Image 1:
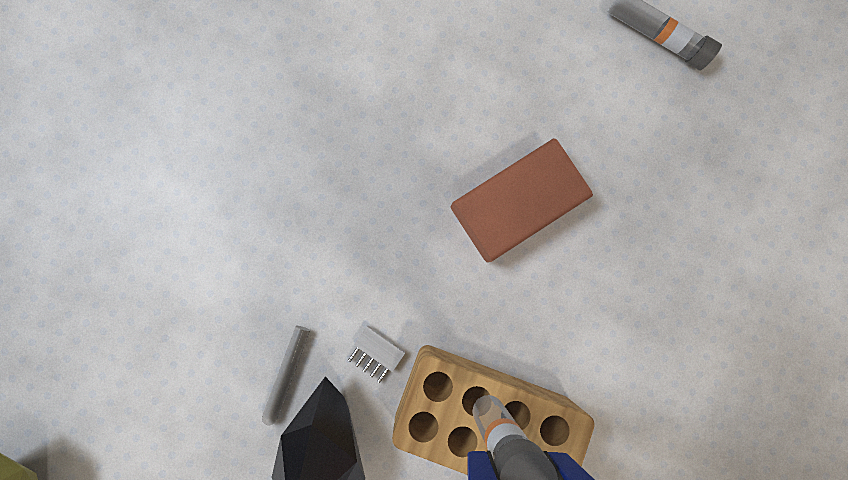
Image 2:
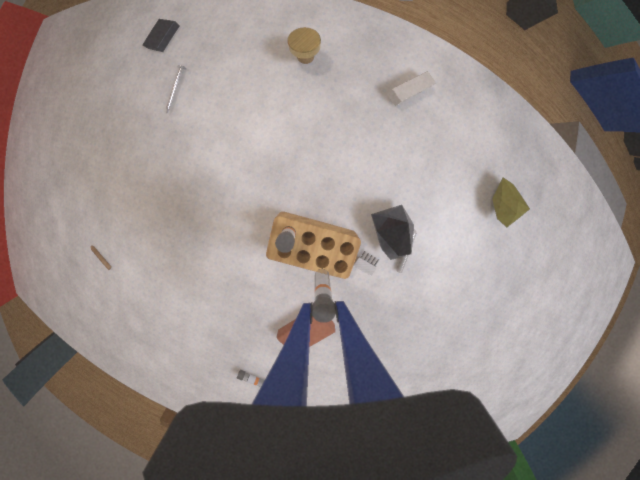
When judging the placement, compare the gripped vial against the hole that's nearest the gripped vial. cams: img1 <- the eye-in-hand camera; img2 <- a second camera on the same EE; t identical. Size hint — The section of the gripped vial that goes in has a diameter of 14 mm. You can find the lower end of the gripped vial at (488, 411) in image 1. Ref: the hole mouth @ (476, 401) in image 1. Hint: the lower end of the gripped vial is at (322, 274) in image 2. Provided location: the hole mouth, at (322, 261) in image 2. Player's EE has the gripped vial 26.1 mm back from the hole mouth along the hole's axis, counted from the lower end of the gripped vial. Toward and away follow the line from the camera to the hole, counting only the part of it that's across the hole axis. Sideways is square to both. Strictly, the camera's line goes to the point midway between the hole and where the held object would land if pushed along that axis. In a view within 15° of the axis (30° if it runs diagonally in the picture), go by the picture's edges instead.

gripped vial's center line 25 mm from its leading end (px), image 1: (499, 431)
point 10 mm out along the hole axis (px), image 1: (479, 407)
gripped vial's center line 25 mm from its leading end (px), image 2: (322, 287)
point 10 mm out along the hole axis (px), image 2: (322, 265)
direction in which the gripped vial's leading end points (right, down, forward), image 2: [0.03, -0.30, 0.95]
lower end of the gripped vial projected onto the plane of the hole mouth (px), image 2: (321, 264)
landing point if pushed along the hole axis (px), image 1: (479, 394)
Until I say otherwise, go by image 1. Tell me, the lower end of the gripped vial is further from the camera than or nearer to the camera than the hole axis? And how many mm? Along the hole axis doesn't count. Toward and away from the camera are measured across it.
2.6 mm nearer
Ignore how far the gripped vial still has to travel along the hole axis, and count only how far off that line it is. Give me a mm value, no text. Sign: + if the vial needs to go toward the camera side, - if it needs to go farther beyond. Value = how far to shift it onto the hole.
-2.6
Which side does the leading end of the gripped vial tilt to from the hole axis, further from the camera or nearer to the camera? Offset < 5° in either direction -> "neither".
neither
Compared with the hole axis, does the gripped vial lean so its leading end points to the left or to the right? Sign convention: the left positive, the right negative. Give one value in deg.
0.5
